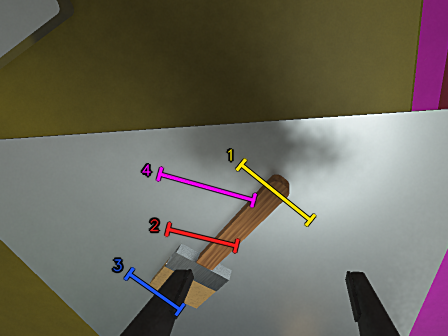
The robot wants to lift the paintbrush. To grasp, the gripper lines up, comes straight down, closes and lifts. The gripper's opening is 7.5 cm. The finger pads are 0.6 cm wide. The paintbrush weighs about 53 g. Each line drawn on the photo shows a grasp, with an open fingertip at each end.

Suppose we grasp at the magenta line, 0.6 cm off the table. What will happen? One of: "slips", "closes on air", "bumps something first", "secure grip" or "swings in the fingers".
bumps something first
